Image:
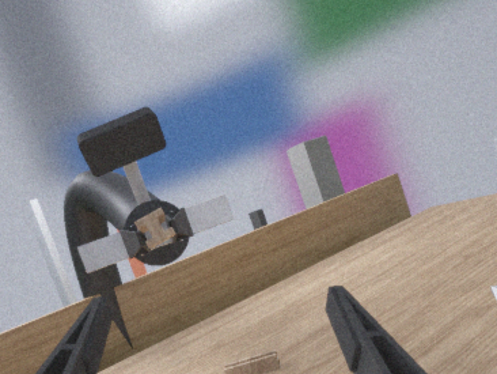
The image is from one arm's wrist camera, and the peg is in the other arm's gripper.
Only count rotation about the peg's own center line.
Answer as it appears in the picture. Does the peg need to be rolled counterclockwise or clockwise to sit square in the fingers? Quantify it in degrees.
Clockwise, 9°

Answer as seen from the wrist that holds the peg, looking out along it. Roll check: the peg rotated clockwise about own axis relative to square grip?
Yes

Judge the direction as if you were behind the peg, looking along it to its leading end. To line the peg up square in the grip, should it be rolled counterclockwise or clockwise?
Counterclockwise

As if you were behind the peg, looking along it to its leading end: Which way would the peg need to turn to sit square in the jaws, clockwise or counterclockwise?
Counterclockwise
